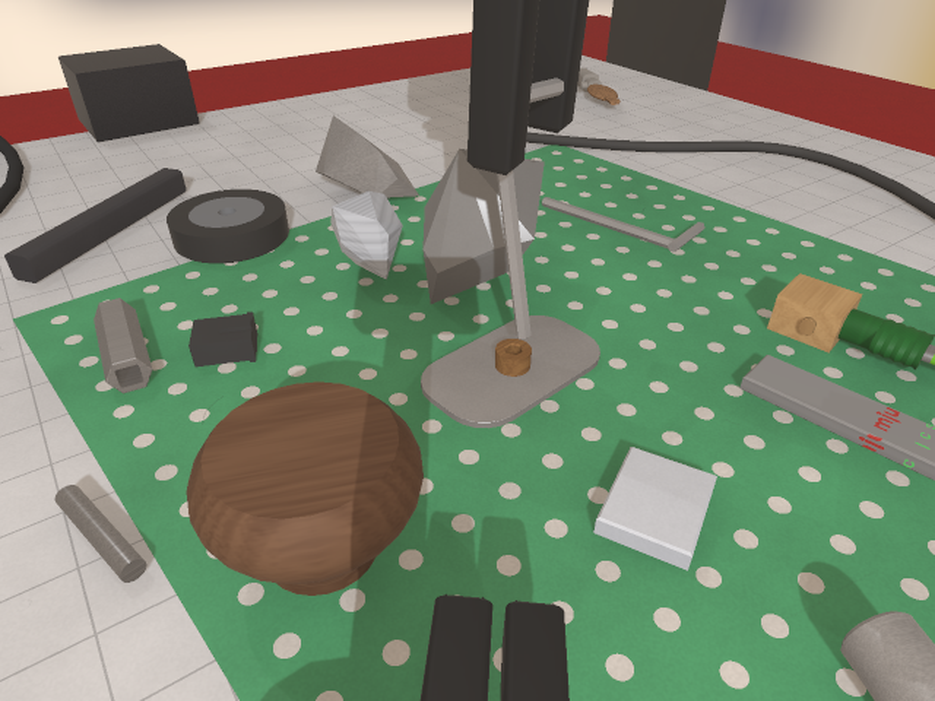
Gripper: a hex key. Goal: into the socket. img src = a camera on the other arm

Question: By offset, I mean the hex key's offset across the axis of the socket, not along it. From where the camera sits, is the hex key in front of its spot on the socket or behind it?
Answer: in front

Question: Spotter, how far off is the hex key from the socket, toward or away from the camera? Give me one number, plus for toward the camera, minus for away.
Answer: +2.7 mm

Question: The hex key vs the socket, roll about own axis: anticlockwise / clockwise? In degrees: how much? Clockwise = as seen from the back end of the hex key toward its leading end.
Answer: Can't tell exactly from this view: probably between 6 degrees clockwise and 34 degrees anticlockwise. I'd look again from closer, or from another side.

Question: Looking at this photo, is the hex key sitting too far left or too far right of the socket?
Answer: It's sitting too far right.

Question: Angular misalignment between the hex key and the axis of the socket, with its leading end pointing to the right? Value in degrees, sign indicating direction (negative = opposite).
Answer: 9

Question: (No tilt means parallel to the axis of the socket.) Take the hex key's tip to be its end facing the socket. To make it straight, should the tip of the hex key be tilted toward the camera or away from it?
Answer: The tip should be tilted 9° away from the camera.

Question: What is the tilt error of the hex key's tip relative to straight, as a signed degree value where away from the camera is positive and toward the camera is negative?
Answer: -9°

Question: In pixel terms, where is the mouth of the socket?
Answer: [513, 348]

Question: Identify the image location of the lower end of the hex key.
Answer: [523, 336]

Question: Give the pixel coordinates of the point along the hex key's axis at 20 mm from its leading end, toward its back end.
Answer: [516, 274]

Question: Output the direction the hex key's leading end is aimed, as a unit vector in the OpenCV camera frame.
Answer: [0.14, 0.89, 0.43]

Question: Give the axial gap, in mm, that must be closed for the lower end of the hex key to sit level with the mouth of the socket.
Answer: 6.8 mm

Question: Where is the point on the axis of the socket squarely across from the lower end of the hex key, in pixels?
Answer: [514, 330]

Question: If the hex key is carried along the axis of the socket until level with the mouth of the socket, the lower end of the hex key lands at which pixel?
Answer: [522, 354]
